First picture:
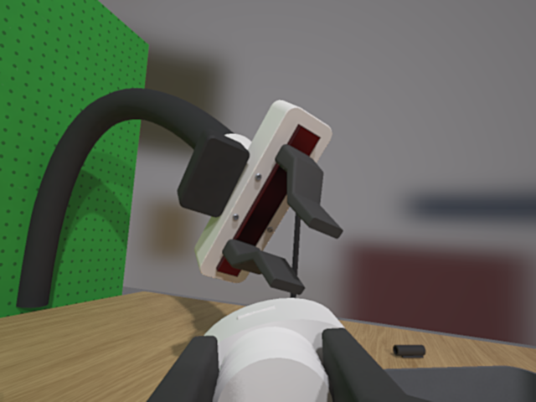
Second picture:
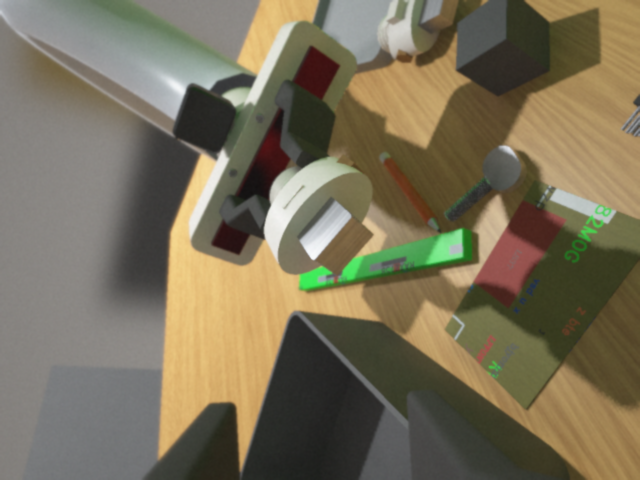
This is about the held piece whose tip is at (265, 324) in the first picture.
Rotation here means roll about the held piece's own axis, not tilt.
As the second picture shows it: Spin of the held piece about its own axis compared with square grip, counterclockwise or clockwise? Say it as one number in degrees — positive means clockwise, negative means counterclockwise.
12.5

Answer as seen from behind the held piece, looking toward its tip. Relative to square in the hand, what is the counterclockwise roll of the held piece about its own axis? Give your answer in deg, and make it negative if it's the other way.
12.5

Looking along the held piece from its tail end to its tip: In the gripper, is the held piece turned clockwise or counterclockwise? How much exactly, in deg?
counterclockwise, 12.5°
